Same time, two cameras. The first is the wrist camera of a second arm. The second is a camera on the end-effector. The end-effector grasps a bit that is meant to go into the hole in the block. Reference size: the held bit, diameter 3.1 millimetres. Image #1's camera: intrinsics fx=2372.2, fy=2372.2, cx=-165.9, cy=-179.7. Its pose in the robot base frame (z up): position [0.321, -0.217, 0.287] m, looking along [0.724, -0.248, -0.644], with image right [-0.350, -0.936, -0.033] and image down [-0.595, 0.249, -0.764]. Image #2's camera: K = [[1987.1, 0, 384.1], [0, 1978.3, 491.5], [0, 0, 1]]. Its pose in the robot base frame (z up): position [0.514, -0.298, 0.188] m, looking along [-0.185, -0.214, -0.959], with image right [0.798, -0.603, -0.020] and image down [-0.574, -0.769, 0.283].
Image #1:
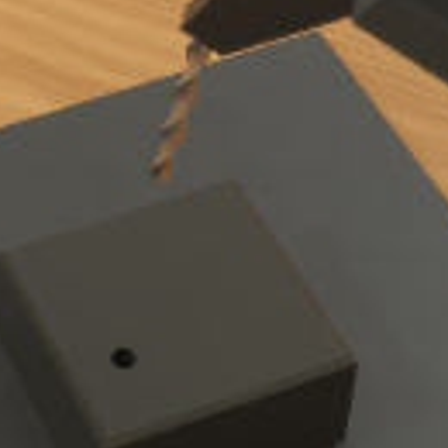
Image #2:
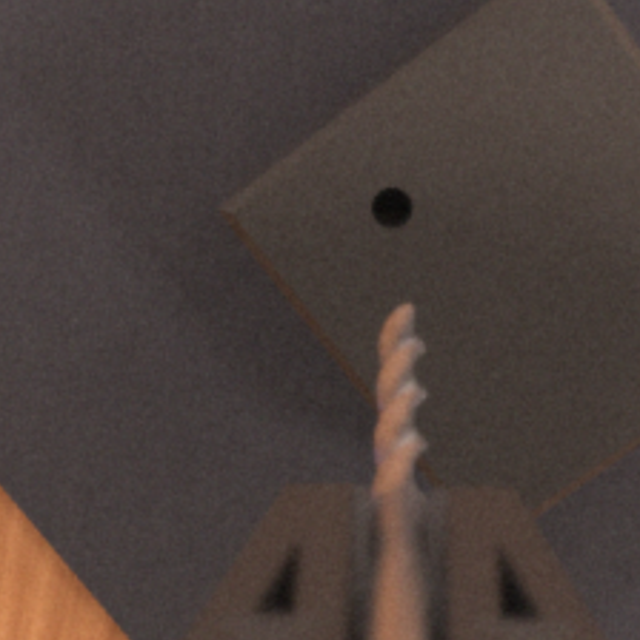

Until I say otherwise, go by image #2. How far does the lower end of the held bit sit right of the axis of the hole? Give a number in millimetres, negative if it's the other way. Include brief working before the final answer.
Leading end at [403, 324], hole at [392, 208]
Gap along the axis ≈ 36.5 mm
Pushed straight in, it lands at [407, 237]
Its miss has a component of 15.8 px right
Scale that way ≈ 11.98 px/mm
Offset = 15.8 / 11.98 = 1.3 mm
Final answer: +1.3

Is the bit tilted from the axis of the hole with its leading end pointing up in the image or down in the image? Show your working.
Leading end at [403, 324]
30 mm back along its center line: [399, 522]
If it were straight, that would be at [396, 441]
The difference has a component of 83.4 px down in the image
At about 18.39 px/mm, that's 83.4 / 18.39 = 4.5 mm
Its back end leans asin(4.5 / 30) = 9° that way, so its leading end points up in the image
Final answer: Up

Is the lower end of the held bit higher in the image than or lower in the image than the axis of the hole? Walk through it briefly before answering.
Leading end at [403, 324], hole at [392, 208]
Gap along the axis ≈ 36.5 mm
Pushed straight in, it lands at [407, 237]
Its miss has a component of 29.0 px down in the image
Scale that way ≈ 11.9 px/mm
Offset = 29.0 / 11.9 = 2.4 mm
Final answer: Lower
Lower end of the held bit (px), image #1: [157, 175]
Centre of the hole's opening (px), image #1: [123, 358]
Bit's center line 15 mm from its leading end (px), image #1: [183, 97]
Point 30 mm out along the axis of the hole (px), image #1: [134, 213]
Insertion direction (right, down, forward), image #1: [0.03, 0.76, 0.64]
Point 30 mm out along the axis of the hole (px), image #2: [385, 270]
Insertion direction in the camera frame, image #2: [0.02, -0.28, 0.96]
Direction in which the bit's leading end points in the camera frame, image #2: [0.02, -0.42, 0.91]
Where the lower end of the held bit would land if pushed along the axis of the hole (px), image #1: [143, 354]
